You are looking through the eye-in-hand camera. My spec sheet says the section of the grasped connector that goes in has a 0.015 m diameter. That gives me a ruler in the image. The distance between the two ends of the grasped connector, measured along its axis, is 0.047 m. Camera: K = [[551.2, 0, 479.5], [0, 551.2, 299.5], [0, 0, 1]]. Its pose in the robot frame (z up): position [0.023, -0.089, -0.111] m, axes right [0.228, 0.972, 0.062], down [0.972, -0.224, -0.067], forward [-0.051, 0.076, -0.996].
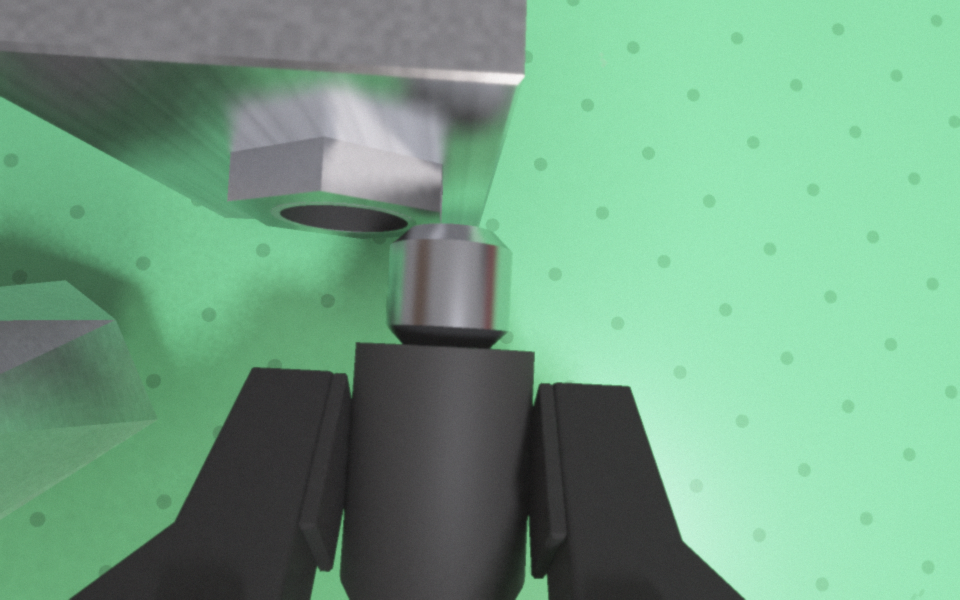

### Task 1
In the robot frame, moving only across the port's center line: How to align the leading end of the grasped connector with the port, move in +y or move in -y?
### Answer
-y

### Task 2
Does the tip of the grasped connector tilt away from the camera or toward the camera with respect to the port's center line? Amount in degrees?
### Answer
0°

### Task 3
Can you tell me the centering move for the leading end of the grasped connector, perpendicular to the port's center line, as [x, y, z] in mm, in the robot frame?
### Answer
[-3.6, -13.0, -2.3]

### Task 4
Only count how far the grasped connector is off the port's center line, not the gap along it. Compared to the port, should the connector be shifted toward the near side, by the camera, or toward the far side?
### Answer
Toward the far side, 4 mm.

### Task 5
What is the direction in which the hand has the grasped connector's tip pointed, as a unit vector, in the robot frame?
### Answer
[-0.96, 0.28, -0.01]

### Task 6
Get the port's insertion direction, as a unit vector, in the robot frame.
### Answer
[-0.96, 0.26, 0.00]

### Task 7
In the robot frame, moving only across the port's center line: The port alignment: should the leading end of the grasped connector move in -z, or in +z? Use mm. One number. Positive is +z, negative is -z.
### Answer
-2
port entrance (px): (345,219)
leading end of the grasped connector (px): (452,232)
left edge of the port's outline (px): (280,215)
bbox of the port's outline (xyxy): [280, 204, 408, 231]
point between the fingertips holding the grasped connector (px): (442,407)
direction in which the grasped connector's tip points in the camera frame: [0.05, -1.00, 0.08]
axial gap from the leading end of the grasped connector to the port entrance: 1 mm
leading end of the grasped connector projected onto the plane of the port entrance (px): (453,221)
